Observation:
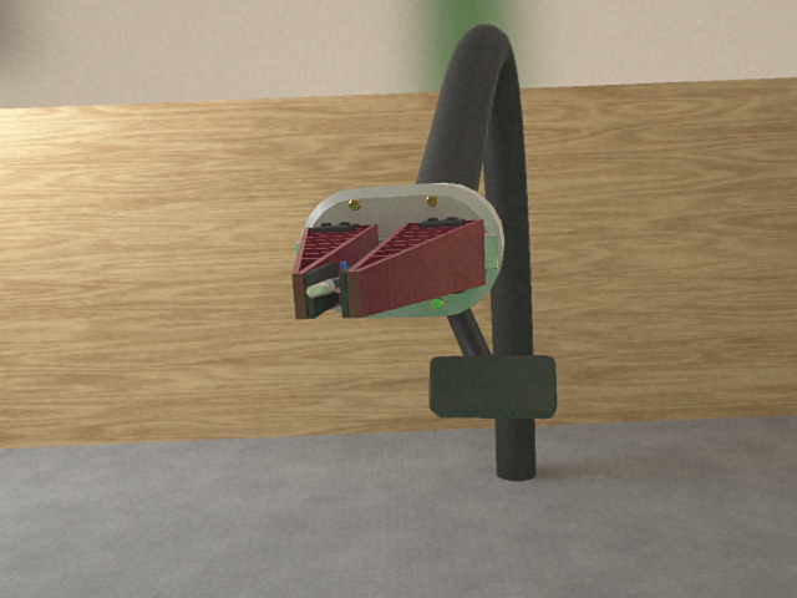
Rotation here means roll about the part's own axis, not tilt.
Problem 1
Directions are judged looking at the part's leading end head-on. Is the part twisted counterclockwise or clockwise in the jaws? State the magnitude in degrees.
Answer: Counterclockwise, 19°
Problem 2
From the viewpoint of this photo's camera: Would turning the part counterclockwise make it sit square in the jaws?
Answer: No
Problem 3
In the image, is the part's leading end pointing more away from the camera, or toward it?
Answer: Toward
